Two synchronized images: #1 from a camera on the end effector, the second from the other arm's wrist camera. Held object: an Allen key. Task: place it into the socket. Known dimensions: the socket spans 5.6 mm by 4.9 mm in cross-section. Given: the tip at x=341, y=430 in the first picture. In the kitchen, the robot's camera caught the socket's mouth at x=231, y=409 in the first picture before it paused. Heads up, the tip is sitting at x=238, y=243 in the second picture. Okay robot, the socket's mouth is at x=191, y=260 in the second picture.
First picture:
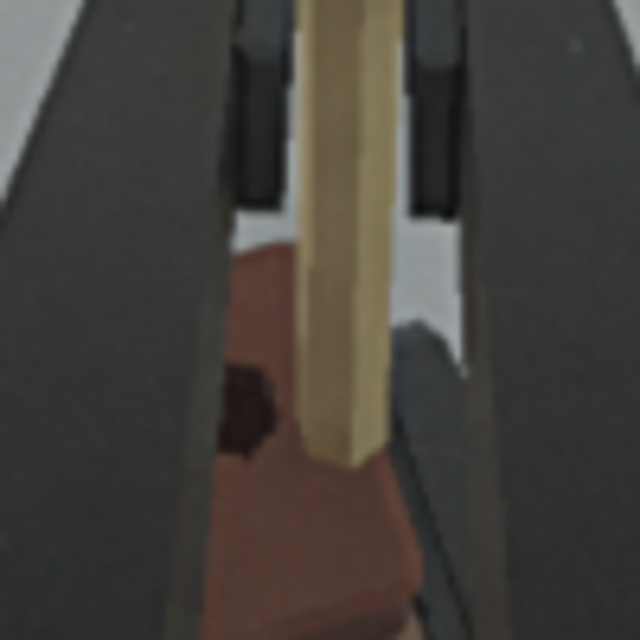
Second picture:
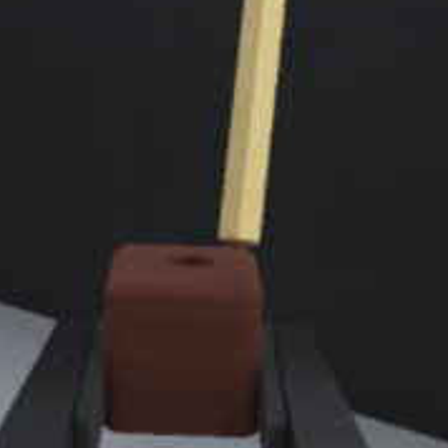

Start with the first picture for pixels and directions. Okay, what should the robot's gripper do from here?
Tilt the Allen key's rear end 18.1 deg toward the bottom of the picture, pivoting on its tip. Turn it 6.2 deg anticlockwise, as seen from its rear end. Shift the Allen key 6 mm to the left and 2 mm toward the top of the picture. Then push it straight in.
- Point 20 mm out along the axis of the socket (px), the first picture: x=229, y=325
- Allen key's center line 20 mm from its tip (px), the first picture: x=345, y=224
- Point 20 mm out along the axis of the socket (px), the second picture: x=195, y=81
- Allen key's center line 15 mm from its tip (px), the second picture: x=253, y=107
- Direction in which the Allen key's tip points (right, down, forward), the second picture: [-0.12, 0.99, -0.10]
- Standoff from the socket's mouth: 3 mm
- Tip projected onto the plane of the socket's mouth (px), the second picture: x=237, y=269
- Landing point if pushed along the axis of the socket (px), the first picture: x=340, y=441
